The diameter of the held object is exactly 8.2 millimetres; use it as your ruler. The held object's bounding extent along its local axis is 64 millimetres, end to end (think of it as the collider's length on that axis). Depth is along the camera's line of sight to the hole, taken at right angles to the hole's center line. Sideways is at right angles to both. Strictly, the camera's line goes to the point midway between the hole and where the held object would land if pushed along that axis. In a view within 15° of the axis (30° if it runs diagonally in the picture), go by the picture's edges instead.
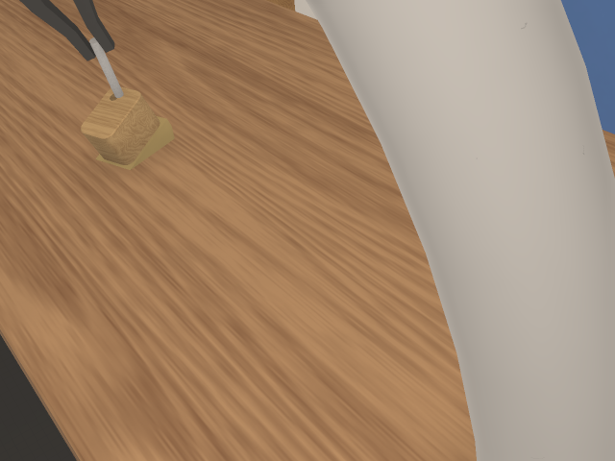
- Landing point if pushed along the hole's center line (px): (119, 95)
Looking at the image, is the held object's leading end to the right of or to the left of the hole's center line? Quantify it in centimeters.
0.50 cm right
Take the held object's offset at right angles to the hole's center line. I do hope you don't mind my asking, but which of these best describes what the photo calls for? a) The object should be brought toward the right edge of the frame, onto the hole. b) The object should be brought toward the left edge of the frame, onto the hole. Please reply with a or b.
b
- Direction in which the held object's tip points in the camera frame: [0.14, 0.59, 0.80]
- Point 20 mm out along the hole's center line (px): (103, 82)
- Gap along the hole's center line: 0.08 cm
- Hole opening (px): (114, 96)
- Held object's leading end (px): (119, 94)
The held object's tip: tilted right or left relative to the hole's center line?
Left
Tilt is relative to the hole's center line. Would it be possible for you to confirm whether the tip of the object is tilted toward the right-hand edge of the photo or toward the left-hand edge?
It is tilted toward the left-hand edge.
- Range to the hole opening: 69.9 cm
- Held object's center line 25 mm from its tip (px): (109, 74)
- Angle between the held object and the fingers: 15°
